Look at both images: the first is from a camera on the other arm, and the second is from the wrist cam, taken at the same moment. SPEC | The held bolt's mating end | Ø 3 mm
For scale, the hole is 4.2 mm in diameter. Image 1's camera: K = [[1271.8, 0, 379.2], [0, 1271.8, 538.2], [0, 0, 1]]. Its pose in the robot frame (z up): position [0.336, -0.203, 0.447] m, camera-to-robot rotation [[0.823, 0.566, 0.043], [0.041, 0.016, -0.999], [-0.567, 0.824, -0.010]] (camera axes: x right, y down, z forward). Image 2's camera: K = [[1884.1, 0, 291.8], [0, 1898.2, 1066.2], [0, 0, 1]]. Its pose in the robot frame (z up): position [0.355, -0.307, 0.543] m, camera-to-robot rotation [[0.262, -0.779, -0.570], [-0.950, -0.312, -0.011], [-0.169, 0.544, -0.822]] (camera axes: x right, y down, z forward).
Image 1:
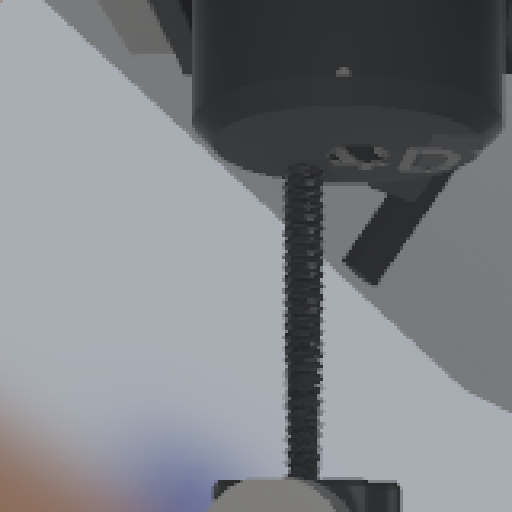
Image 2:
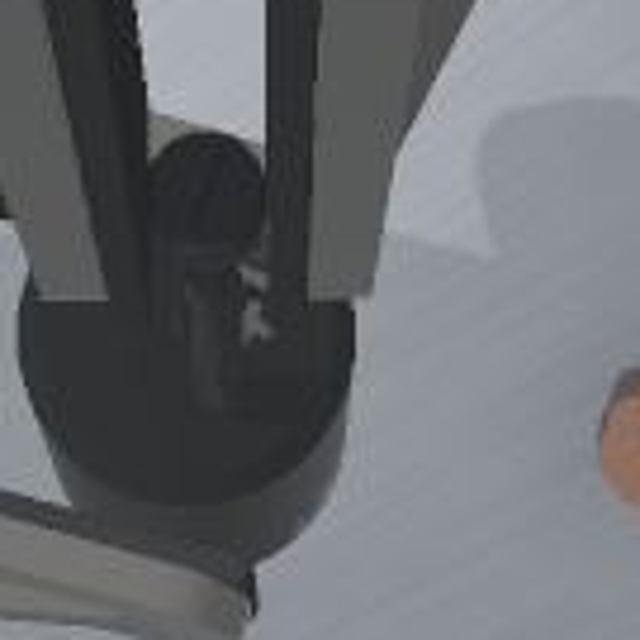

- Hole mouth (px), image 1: (358, 154)
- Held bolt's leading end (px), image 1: (303, 170)
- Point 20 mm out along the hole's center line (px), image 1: (358, 447)
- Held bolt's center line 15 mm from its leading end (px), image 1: (303, 385)
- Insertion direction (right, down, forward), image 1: [0.00, -1.00, -0.02]
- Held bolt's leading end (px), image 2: (221, 389)
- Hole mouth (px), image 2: (210, 323)
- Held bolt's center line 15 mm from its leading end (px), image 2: (213, 288)
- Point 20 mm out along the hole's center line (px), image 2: (196, 167)
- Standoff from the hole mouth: 0.6 mm
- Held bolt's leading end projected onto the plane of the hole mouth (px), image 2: (221, 393)
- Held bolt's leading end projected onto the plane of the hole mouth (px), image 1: (303, 161)
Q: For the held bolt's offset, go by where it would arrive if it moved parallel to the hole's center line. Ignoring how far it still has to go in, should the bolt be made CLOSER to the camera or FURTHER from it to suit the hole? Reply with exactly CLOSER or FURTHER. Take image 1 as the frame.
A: CLOSER
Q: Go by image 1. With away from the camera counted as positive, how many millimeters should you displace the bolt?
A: -2.0 mm
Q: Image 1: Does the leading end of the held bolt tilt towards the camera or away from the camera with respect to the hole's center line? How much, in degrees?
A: 0°
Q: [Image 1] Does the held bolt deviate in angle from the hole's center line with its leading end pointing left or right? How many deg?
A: 0°
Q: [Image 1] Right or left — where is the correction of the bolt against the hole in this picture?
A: Right
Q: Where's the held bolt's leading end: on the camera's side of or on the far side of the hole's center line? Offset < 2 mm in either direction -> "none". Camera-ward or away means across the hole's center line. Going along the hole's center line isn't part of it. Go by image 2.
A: Camera's side
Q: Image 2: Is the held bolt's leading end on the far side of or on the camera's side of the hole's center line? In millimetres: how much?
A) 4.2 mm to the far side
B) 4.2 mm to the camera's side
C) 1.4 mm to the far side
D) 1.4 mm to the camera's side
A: B
